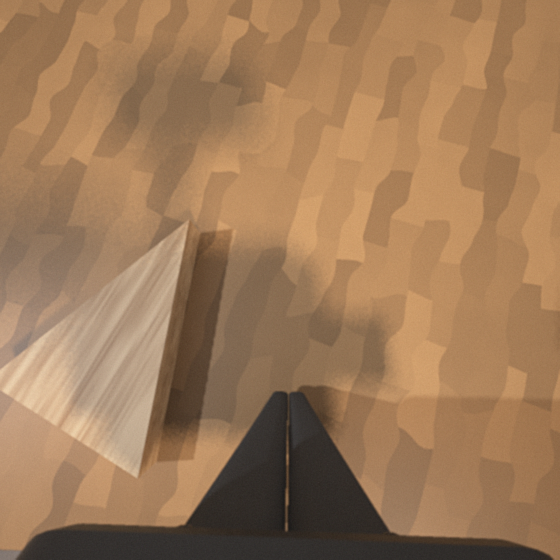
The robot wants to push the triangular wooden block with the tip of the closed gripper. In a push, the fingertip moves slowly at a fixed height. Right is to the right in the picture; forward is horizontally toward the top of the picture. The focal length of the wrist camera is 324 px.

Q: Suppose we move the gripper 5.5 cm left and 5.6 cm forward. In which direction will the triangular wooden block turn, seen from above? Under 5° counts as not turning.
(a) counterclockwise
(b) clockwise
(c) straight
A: a
